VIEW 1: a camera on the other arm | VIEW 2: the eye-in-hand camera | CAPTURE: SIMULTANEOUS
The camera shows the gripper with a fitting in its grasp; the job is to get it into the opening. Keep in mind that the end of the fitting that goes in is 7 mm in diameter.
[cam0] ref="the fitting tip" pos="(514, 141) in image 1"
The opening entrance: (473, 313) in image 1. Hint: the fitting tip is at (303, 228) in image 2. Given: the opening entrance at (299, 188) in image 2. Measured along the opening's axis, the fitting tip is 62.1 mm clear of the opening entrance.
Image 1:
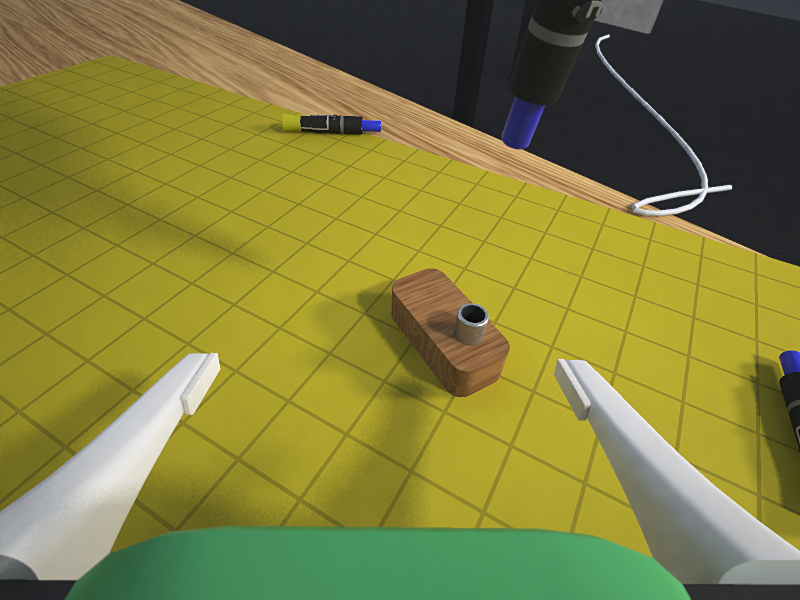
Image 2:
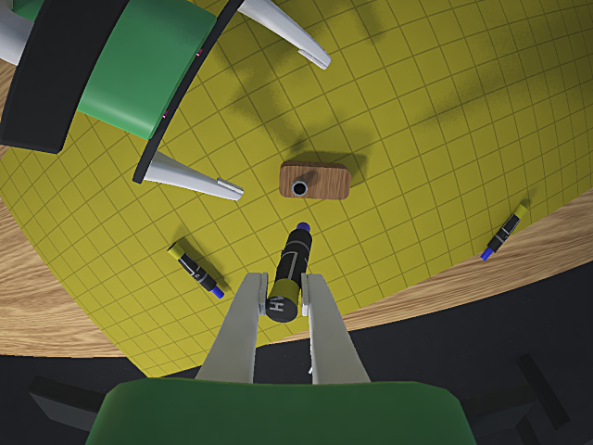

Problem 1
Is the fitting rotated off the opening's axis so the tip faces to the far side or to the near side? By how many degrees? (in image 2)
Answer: 1.1 deg to the far side

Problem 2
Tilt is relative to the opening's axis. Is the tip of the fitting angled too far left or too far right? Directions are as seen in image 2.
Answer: Too far right

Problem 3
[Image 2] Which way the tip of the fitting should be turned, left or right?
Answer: It should be turned to the left.

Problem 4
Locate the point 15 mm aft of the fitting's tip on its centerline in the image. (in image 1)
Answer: (538, 80)

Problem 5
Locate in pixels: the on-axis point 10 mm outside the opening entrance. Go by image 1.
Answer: (478, 293)

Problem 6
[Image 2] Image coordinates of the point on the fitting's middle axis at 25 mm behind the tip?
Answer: (296, 252)

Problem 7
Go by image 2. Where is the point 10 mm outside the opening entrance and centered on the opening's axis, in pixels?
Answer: (300, 193)

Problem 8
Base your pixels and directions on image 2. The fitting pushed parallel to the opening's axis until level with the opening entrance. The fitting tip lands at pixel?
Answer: (299, 188)

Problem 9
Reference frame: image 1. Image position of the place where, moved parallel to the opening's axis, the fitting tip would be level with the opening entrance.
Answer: (473, 313)

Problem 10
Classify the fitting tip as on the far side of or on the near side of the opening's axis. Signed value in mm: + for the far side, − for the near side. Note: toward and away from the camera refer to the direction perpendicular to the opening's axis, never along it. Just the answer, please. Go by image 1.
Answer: -0.1
